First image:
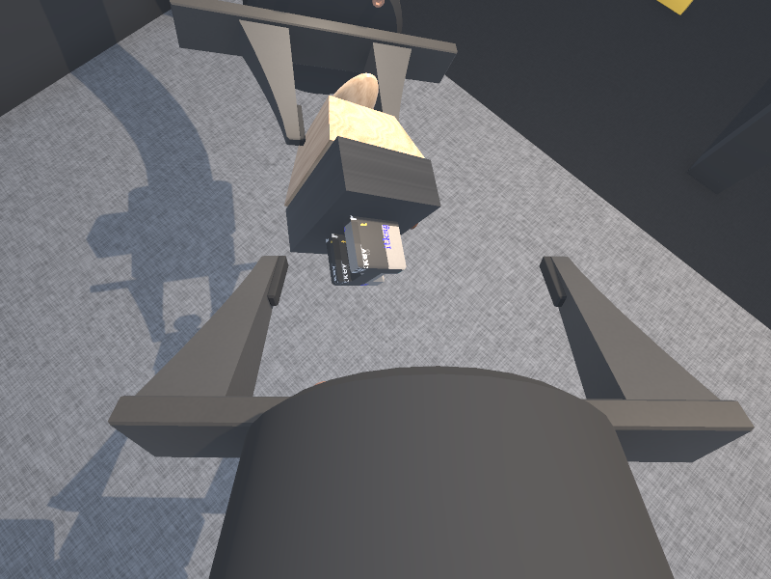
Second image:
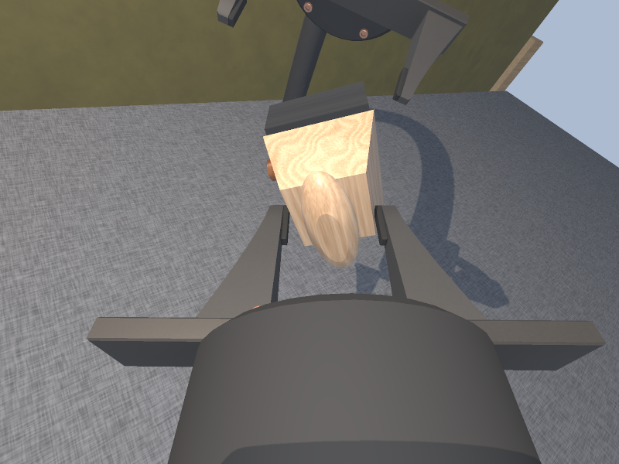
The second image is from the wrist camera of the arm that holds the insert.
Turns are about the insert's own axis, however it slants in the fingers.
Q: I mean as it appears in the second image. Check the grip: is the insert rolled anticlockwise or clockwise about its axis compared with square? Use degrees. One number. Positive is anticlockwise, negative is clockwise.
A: 14.4

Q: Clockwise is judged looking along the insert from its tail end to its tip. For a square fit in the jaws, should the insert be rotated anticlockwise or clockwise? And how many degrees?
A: 14.4° clockwise

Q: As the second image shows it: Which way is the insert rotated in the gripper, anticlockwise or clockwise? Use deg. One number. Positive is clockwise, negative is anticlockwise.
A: -14.4

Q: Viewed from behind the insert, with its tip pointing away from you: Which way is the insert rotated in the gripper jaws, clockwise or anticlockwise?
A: anticlockwise
